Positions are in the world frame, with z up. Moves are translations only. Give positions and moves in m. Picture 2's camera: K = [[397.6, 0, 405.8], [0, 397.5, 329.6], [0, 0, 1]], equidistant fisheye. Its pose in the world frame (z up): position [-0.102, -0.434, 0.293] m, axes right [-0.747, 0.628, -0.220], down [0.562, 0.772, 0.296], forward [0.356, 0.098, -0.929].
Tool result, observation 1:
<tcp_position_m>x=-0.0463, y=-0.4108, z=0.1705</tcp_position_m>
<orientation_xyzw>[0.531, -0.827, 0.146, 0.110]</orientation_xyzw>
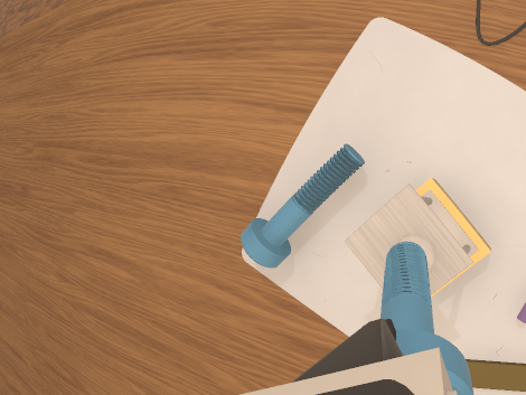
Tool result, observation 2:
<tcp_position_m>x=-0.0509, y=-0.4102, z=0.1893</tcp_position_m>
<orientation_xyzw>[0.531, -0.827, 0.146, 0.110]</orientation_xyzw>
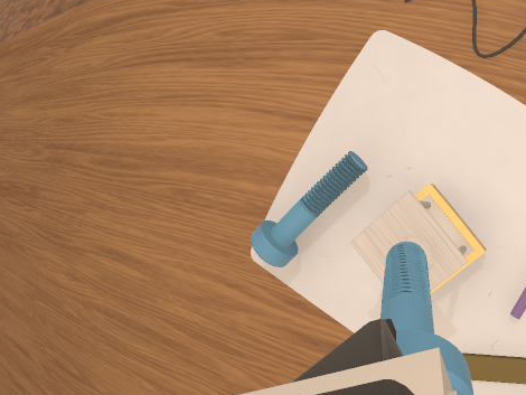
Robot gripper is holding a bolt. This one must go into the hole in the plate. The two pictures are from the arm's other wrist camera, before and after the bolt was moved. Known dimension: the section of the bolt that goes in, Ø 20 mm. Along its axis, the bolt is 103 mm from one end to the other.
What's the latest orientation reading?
[0.531, -0.827, 0.146, 0.110]

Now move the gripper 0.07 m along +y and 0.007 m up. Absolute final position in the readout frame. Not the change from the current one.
x=-0.0509, y=-0.3402, z=0.1963
